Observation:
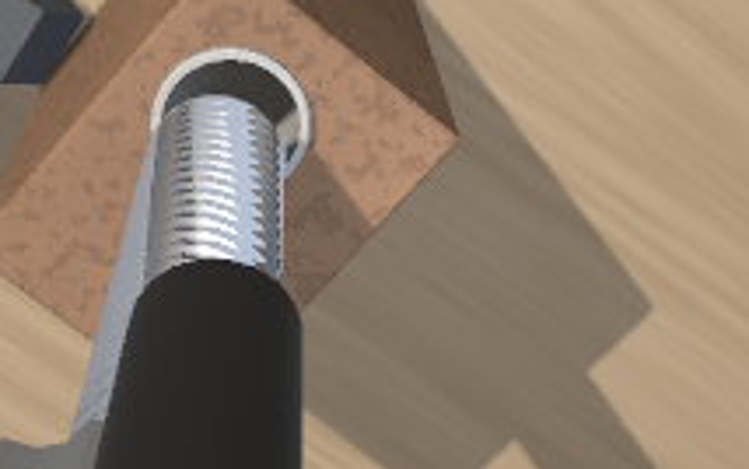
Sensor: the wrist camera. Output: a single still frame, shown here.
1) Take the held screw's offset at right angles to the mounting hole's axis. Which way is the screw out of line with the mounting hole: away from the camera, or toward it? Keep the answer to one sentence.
It is out of line away from the camera.
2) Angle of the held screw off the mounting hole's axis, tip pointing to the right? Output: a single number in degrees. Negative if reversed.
+1.1
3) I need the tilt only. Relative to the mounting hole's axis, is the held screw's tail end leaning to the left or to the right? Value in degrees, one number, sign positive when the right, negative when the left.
-1.1
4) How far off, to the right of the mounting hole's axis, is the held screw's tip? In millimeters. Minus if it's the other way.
-2
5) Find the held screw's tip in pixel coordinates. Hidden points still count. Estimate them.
(216, 155)
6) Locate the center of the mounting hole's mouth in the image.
(230, 126)
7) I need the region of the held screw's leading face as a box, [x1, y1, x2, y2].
[154, 97, 278, 213]
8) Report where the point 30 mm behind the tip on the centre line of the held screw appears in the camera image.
(202, 245)
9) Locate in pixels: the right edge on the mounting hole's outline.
(300, 132)
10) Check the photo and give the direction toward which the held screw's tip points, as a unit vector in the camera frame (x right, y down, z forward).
[0.00, -0.28, 0.96]
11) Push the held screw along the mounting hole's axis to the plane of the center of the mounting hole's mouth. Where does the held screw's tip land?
(219, 132)
